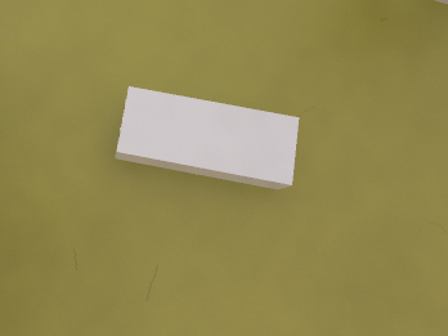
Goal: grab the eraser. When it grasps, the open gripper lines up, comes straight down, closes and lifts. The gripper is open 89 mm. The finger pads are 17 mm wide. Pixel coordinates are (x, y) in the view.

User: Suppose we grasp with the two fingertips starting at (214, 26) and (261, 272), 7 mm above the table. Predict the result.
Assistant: It's held firmly, and lifts cleanly.
